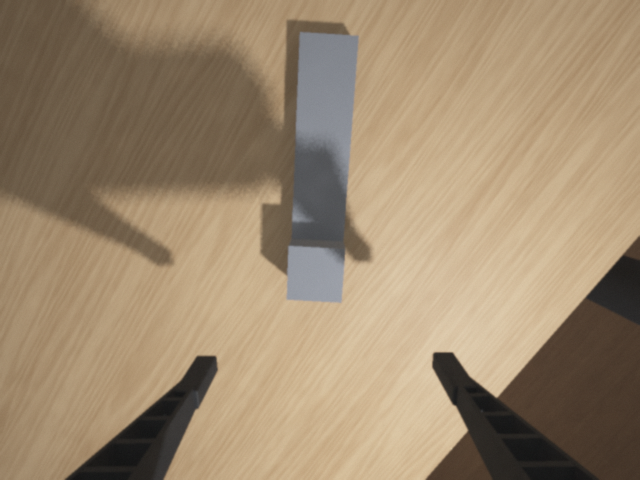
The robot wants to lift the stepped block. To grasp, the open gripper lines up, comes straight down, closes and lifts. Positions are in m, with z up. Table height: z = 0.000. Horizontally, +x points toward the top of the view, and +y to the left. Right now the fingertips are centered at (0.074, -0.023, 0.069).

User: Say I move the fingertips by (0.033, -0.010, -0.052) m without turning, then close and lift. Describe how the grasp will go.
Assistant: It's held firmly, and lifts cleanly.
